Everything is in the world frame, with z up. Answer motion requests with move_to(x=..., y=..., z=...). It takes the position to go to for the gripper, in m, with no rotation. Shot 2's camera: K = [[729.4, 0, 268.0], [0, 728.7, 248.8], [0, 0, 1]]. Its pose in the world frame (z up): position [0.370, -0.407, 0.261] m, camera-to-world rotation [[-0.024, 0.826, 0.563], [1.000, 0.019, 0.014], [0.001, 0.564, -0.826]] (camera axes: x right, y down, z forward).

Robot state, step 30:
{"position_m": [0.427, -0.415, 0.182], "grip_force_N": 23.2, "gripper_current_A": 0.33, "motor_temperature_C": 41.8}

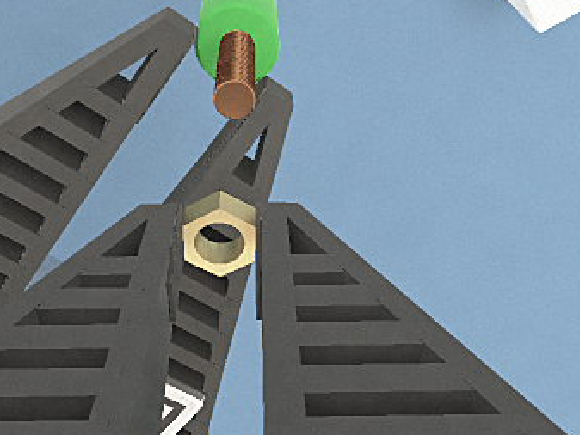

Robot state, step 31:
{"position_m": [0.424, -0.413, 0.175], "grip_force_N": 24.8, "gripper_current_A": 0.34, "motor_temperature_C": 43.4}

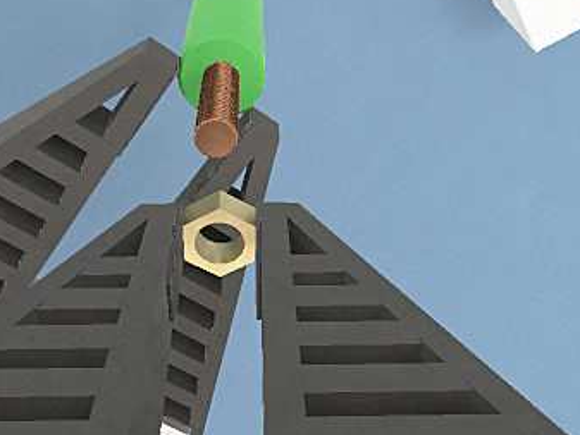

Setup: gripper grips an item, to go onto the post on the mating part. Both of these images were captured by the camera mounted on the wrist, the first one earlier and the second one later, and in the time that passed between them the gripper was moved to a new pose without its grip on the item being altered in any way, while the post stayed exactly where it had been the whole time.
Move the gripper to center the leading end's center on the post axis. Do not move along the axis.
move_to(x=0.412, y=-0.414, z=0.175)

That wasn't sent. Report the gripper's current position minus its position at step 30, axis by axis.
[-0.003, 0.002, -0.007]
